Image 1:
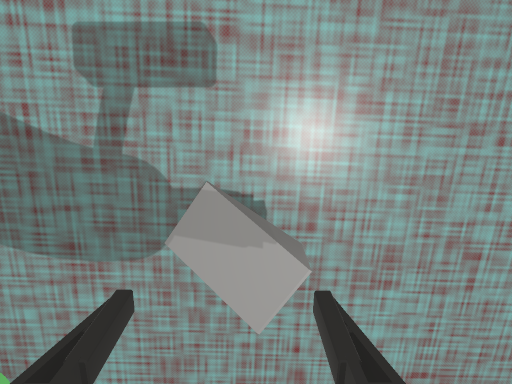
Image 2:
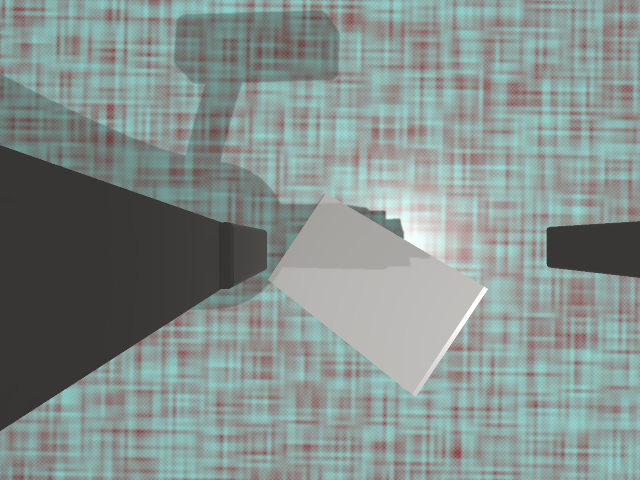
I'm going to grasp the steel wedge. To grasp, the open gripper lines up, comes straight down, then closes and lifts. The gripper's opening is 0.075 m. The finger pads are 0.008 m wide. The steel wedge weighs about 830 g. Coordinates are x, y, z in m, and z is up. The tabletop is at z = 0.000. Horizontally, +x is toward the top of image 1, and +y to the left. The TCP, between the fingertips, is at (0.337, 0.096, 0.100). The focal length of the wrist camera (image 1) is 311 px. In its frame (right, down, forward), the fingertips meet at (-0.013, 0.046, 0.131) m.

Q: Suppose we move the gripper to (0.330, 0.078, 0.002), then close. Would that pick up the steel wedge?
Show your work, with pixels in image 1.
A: Open fingertips: (207, 227) and (310, 228)
Their height above the table: 0.002 m
Way in: a finger hits the steel wedge at (204, 239).
Answer: No.

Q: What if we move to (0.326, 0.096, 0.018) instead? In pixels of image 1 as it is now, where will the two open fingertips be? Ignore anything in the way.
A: (179, 241) and (289, 242)

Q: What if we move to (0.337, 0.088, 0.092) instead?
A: (157, 289) and (326, 290)

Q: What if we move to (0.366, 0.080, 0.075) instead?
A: (179, 213) and (338, 215)

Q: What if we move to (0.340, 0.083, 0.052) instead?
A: (185, 243) and (318, 244)

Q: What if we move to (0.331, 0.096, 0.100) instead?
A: (135, 311) and (312, 311)

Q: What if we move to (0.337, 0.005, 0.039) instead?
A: (318, 239) and (440, 240)

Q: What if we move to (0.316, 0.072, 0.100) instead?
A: (192, 341) and (363, 341)

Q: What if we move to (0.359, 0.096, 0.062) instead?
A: (156, 218) and (301, 219)
